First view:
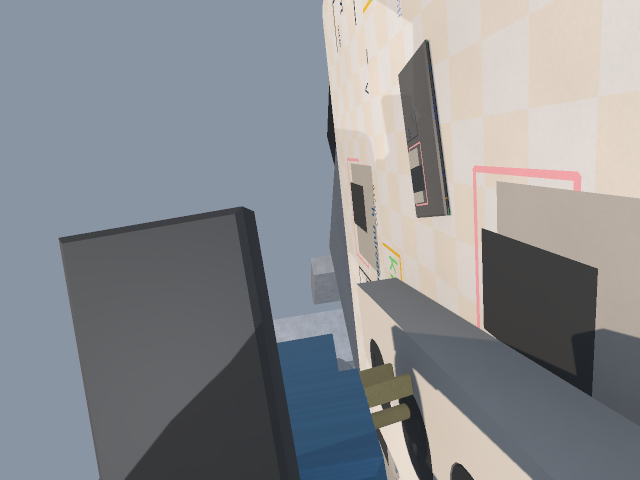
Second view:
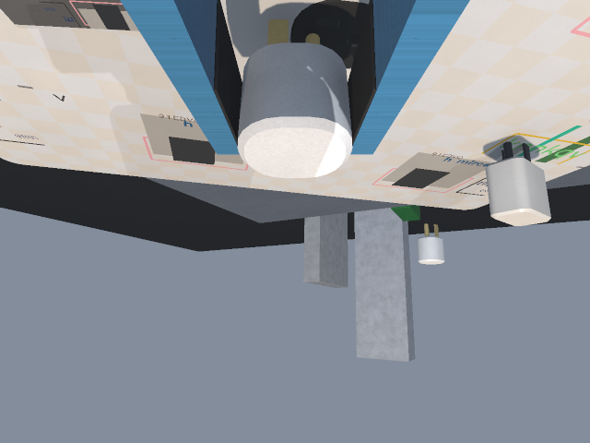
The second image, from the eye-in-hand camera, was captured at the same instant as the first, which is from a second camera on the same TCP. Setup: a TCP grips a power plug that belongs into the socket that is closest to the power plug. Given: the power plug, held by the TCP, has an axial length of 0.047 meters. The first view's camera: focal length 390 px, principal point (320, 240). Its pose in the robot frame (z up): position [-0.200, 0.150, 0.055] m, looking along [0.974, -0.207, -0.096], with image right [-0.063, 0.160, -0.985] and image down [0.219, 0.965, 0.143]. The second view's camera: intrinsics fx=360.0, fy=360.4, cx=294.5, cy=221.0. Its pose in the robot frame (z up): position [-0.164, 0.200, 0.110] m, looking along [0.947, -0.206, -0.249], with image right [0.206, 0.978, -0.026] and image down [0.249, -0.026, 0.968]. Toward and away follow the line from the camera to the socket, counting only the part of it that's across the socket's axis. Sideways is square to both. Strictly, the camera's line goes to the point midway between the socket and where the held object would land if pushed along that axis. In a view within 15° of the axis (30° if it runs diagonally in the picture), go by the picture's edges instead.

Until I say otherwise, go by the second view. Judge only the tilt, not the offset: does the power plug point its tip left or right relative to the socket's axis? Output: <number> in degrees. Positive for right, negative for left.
-2
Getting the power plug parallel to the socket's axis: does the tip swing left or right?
right
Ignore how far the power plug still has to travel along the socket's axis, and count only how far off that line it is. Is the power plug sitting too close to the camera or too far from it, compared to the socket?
Too close
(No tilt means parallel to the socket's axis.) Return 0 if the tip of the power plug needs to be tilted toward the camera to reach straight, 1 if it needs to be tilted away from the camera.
0
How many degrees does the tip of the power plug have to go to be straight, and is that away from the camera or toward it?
11°, toward the camera
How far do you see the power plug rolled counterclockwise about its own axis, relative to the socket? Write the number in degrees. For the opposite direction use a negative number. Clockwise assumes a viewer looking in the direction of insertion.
+6
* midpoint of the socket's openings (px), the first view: (413, 434)
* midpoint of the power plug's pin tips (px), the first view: (404, 392)
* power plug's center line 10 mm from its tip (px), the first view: (377, 401)
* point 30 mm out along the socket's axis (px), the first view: (325, 452)
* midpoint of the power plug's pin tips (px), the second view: (295, 38)
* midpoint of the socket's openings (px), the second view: (339, 39)
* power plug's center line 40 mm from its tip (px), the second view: (295, 135)
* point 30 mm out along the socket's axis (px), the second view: (339, 119)
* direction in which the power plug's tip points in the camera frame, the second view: [0.00, -0.90, 0.43]
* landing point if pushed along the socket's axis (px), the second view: (295, 35)
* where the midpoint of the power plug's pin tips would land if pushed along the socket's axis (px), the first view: (408, 392)
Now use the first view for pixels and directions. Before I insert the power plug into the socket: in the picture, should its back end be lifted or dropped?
Lifted
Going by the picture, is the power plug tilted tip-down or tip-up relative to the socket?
tip-up
